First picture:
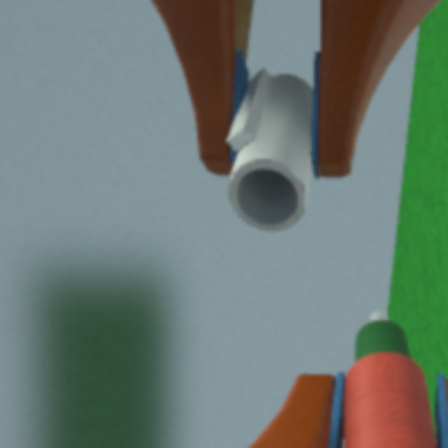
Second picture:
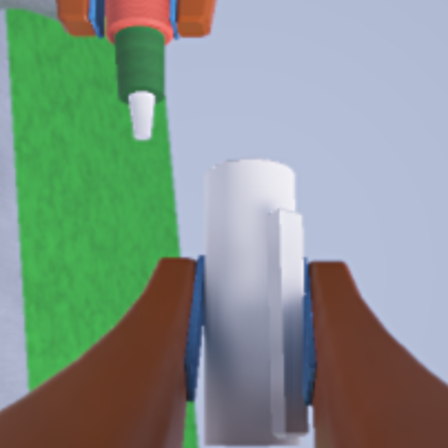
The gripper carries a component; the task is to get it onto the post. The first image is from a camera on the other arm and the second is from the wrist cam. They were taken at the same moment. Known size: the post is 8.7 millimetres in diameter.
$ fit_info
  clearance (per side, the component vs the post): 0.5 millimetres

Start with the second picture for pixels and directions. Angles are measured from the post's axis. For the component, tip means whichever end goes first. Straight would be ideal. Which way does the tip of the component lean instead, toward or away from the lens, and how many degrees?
Away from the lens, 6°
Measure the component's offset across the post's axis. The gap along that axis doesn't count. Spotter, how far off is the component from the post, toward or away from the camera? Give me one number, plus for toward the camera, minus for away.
+16.4 mm
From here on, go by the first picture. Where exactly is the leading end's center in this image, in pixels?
[267, 197]
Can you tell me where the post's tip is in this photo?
[379, 317]
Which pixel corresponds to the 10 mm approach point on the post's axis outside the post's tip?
[376, 286]
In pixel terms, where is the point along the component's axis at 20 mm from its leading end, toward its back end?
[279, 143]
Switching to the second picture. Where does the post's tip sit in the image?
[142, 137]
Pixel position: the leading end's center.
[249, 175]
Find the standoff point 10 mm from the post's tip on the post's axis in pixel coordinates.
[144, 195]
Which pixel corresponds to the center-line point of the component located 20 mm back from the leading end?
[251, 316]
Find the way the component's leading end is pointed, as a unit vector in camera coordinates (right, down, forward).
[-0.01, -0.97, 0.23]
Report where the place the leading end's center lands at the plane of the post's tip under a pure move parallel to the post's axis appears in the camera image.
[245, 95]
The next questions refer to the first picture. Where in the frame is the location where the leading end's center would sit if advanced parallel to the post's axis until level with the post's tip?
[260, 229]
